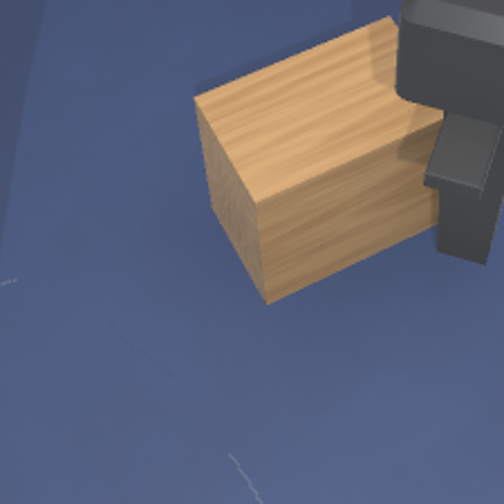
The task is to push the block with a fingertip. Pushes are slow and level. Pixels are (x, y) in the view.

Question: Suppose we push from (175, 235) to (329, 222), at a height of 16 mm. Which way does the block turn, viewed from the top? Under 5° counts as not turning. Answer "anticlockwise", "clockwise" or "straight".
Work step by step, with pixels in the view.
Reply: In the view, it goes mostly right.
The center of mass is at (327, 163). Projected to the push's height, it's at (327, 189).
The push's line passes below the center of mass.
Pushing right, below the center of mass, turns it counterclockwise.
Answer: anticlockwise
